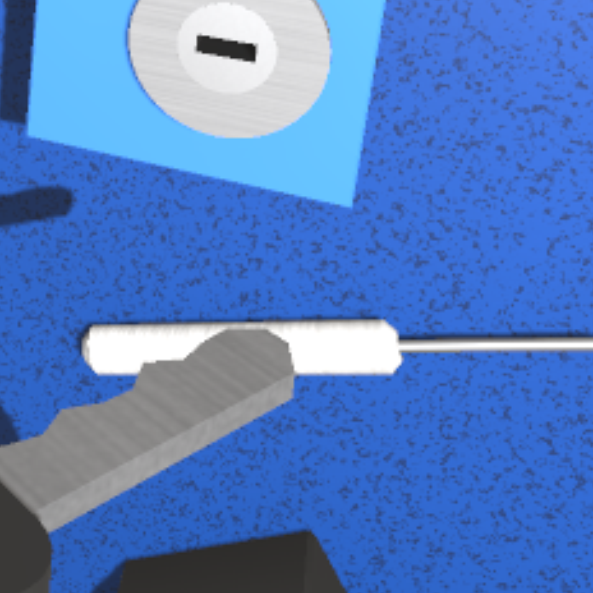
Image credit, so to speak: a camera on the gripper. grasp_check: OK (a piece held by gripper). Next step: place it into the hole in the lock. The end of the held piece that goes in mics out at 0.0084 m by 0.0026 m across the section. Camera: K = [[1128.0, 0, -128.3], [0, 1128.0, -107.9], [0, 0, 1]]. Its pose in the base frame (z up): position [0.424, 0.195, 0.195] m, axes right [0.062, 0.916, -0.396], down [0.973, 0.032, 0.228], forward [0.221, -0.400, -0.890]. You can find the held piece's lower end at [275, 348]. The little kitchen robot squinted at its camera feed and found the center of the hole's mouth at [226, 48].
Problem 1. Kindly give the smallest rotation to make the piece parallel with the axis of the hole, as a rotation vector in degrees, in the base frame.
[-34, 3, 0]

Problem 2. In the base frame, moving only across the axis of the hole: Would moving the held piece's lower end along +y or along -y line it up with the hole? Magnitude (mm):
12.1 mm -y

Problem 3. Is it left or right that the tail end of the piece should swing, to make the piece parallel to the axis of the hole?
right

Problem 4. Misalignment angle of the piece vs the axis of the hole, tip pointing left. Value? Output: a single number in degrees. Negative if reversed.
-34

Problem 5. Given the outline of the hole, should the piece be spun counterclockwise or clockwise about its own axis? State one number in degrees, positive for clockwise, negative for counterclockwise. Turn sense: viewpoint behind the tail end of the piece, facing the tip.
2

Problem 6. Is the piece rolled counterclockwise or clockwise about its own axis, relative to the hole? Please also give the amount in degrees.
2° counterclockwise

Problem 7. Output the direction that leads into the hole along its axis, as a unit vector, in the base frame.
[0.00, 0.00, -1.00]

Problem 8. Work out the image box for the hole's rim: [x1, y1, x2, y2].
[195, 34, 257, 62]

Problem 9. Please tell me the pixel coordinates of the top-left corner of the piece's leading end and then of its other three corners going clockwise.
[265, 328], [288, 342], [286, 368], [263, 353]

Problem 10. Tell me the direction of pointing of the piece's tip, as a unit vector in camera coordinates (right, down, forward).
[0.84, -0.12, 0.53]

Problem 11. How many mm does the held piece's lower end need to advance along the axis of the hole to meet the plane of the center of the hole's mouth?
69.4 mm

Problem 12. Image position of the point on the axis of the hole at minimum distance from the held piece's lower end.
[141, 304]

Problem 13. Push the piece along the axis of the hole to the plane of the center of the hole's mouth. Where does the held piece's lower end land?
[312, 69]
